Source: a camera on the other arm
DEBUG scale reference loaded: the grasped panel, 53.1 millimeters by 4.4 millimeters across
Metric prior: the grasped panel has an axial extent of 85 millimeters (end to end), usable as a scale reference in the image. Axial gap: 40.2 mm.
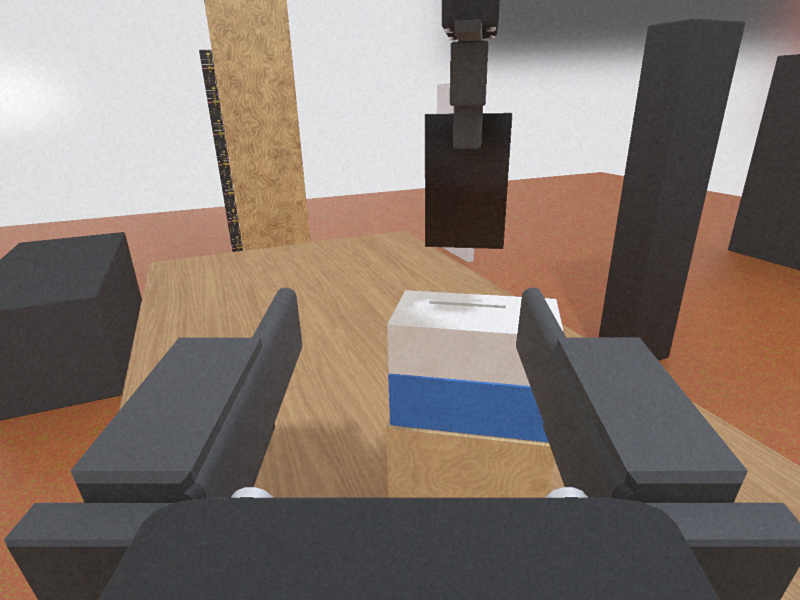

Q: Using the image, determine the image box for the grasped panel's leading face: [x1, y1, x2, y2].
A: [425, 244, 503, 249]
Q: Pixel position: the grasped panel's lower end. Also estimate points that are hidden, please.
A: (464, 247)
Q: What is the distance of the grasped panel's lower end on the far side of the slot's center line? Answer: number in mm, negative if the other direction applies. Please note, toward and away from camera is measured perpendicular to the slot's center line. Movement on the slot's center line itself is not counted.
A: 5
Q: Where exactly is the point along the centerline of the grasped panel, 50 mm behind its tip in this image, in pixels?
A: (466, 172)
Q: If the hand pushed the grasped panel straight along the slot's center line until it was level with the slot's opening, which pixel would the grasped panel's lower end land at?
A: (462, 301)
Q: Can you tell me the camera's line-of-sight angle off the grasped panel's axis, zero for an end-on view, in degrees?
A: 71.4 deg
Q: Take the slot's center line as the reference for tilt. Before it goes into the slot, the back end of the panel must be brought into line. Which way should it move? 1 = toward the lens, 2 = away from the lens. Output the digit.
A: 2
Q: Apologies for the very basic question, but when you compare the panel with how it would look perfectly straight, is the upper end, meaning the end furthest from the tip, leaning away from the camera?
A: No
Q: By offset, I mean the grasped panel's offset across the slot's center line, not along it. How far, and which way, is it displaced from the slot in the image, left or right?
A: 3 mm left
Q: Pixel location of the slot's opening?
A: (466, 304)
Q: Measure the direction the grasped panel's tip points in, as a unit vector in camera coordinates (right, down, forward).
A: [0.02, 0.90, 0.43]
